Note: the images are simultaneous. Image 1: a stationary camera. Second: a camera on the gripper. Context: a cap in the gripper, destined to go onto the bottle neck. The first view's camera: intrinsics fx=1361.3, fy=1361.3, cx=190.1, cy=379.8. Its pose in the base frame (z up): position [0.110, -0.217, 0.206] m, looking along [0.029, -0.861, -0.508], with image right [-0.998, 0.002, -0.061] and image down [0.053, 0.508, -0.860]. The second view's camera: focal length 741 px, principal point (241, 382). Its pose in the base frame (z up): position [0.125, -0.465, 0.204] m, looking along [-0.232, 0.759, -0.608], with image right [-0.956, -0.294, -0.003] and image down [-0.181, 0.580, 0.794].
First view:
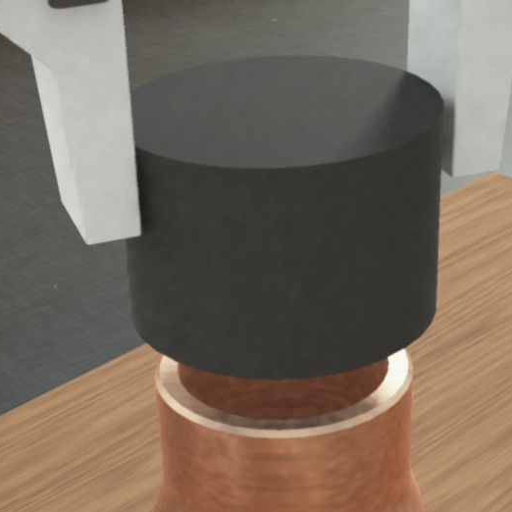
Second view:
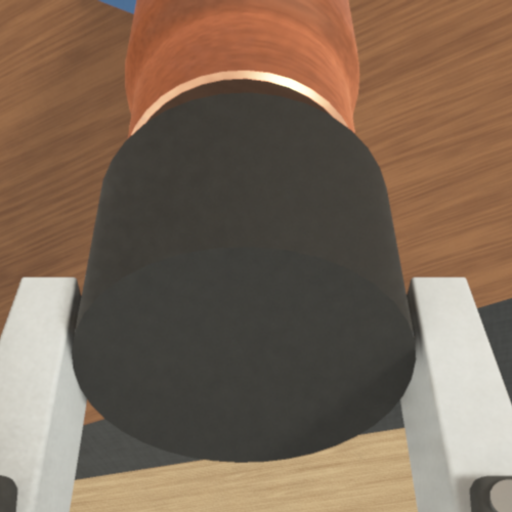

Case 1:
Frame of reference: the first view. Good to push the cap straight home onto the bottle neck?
Yes. It's lined up and straight, so push it straight on.
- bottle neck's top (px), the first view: (282, 363)
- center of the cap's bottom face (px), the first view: (282, 303)
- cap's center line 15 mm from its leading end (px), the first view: (279, 207)
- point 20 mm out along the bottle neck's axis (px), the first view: (279, 240)
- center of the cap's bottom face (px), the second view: (243, 222)
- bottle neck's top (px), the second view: (241, 183)
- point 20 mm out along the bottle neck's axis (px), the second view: (241, 270)
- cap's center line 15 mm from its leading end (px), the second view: (243, 292)
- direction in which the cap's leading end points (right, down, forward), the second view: [0.00, -0.79, 0.61]
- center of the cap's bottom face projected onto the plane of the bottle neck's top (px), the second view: (243, 182)
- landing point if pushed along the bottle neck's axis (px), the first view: (284, 362)
